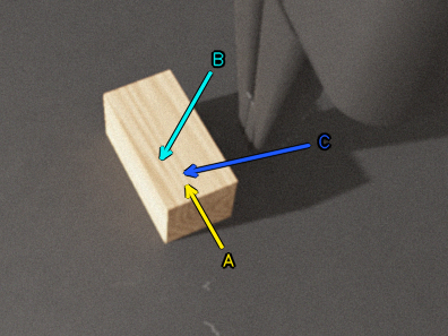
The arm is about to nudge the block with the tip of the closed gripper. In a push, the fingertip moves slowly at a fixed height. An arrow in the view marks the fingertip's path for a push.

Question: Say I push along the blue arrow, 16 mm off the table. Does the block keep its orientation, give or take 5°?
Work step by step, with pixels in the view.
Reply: The push goes from (308, 145) to (186, 172).
In the view, it goes mostly left.
The center of mass is at (167, 155). Projected to the push's height, it's at (167, 150).
The push's line passes below the center of mass.
Pushing left, below the center of mass, turns it clockwise.
Answer: No
